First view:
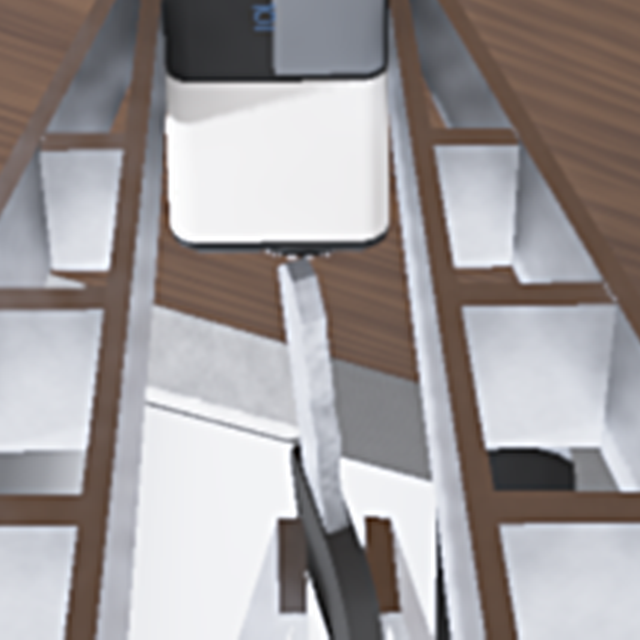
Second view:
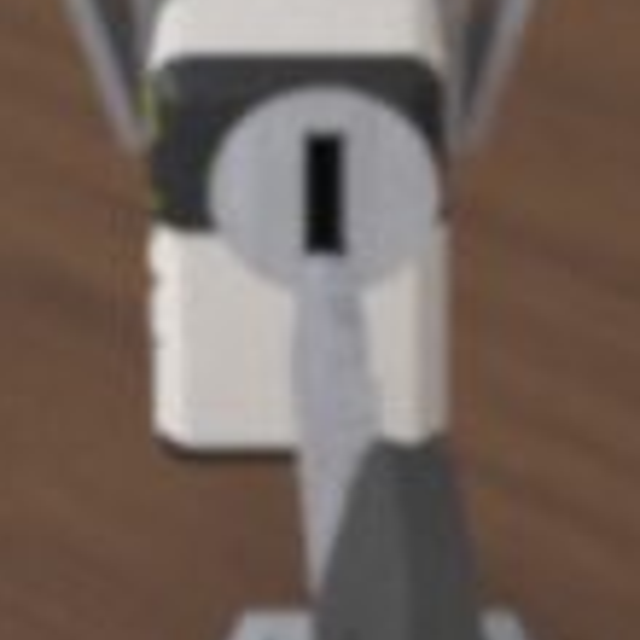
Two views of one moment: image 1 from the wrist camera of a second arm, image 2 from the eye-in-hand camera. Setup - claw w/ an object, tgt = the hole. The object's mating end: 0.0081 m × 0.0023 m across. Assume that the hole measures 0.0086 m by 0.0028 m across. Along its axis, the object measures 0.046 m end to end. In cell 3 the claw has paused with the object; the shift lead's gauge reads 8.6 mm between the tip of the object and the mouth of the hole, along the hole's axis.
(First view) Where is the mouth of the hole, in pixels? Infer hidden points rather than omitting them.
[299, 198]
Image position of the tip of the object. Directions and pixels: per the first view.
[299, 269]
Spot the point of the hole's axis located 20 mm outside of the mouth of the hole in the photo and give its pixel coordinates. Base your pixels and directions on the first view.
[303, 385]
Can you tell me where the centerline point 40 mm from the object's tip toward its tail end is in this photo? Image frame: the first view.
[339, 597]
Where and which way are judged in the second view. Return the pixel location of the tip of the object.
[322, 279]
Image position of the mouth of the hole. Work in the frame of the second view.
[324, 194]
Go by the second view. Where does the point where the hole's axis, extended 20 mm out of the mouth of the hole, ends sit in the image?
[319, 354]
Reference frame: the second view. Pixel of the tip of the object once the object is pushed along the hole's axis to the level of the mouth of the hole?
[324, 214]
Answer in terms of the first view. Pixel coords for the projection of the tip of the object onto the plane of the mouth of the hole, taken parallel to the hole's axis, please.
[298, 188]
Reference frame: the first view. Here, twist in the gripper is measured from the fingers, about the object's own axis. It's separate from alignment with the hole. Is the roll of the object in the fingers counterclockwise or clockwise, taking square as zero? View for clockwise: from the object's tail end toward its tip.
Clockwise
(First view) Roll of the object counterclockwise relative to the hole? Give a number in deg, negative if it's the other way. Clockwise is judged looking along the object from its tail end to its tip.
-16
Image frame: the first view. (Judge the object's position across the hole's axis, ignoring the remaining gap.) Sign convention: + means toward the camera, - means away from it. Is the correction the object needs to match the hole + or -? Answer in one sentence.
The correction is +.
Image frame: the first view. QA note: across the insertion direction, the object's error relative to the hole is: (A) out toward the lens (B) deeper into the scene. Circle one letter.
B
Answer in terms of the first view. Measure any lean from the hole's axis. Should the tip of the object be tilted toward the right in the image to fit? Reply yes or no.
yes
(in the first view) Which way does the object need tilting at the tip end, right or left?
Right
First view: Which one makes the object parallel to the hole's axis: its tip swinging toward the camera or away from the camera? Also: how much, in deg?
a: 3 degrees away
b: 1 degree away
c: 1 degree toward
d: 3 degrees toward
a
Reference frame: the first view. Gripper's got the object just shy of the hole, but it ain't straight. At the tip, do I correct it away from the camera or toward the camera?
Away
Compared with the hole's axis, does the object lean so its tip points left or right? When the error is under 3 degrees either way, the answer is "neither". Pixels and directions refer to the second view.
Left
